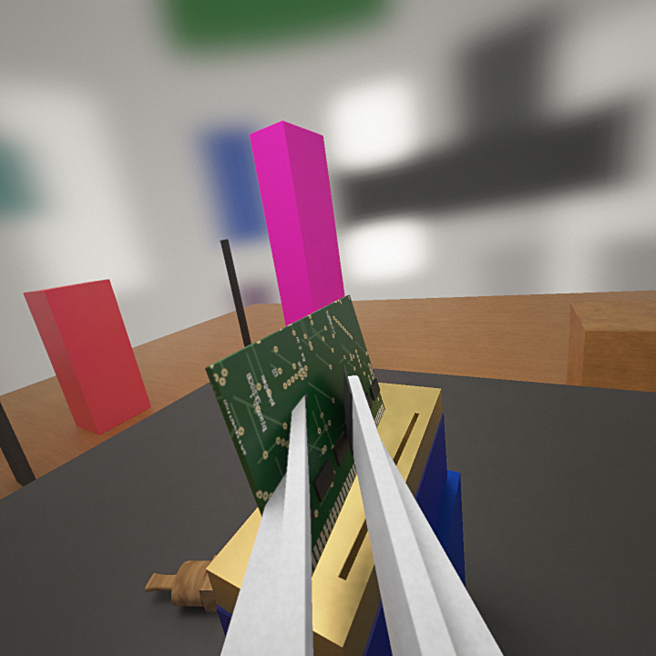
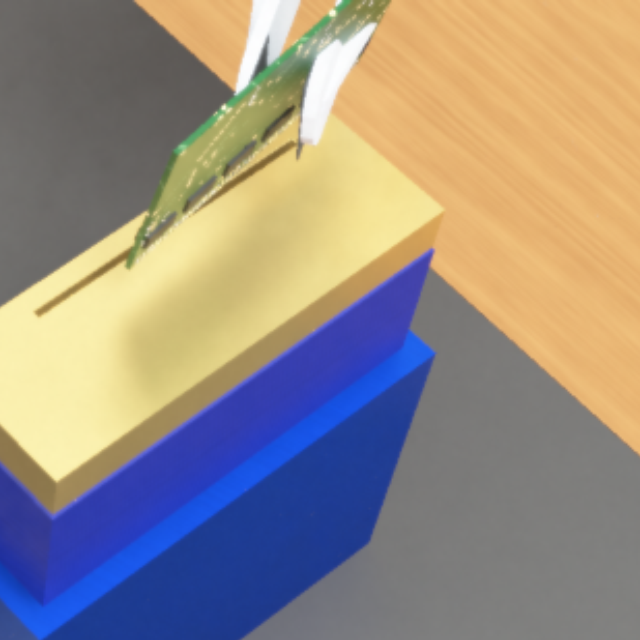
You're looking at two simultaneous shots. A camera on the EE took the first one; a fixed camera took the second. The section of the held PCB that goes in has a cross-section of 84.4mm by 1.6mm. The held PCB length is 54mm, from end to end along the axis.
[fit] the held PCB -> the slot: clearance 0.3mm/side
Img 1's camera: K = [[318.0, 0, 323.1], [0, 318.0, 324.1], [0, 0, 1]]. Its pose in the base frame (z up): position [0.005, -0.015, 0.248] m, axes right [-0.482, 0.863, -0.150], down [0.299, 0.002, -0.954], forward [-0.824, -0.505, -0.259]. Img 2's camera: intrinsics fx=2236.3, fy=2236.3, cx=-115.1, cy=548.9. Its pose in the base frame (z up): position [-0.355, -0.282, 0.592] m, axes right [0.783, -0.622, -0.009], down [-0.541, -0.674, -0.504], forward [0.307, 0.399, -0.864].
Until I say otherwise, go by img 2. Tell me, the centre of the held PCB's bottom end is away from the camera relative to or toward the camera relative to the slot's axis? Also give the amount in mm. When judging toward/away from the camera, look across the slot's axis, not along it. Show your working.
Img 2: bottom at [243, 162], slot at [168, 225]
Img 1: bottom at [356, 472], slot at [390, 471]
Let g be the gap along the axis, d the offset away from img 2's camera, and s the offset to the right in img 2
s ≈ 15.1 mm
In img 2 it looks 17.3 mm out along the axis: 0.63 g + 0.78 d - 0.02 s = 17.3
In img 1 it looks 0.3 mm out along the axis: 0.76 g - 0.62 d - 0.19 s = 0.3
Solving: g = 13.6 mm, d = 11.6 mm
=> away, 11.6 mm

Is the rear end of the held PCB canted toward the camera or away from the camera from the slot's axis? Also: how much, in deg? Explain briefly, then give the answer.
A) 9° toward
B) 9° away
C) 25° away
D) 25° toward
Bottom at [243, 162]
50 mm back along its center line: [299, 48]
If it were straight, that would be at [272, 15]
The difference has a component of 25.5 px toward the camera
At about 3.36 px/mm, that's 25.5 / 3.36 = 7.6 mm
Its rear end leans asin(7.6 / 50) = 9° that way, so its bottom points away from the camera
=> A

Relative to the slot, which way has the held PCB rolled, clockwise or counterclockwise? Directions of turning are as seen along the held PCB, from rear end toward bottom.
counterclockwise

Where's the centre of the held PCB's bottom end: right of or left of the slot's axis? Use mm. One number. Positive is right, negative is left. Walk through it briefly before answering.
Bottom at [243, 162], slot at [168, 225]
Gap along the axis ≈ 13.7 mm
Pushed straight in, it lands at [236, 199]
Its miss has a component of 62.2 px right
Scale that way ≈ 4.11 px/mm
Offset = 62.2 / 4.11 = 15.1 mm
=> 15.1

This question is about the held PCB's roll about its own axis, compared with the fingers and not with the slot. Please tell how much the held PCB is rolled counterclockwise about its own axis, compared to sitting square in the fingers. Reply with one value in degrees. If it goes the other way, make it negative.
-26

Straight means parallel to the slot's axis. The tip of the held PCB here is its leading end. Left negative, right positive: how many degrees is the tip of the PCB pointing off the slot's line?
-8°
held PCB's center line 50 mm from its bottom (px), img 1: [308, 328]
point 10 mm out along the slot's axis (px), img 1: [387, 449]
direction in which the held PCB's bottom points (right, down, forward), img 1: [0.31, 0.94, 0.13]
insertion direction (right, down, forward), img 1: [0.15, 0.95, 0.26]
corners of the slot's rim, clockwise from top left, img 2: [37, 308], [287, 141], [293, 146], [43, 314]
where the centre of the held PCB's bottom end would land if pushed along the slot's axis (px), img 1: [361, 505]

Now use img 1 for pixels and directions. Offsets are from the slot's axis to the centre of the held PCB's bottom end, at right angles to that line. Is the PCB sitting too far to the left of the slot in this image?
Yes

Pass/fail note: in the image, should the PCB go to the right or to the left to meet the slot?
To the right
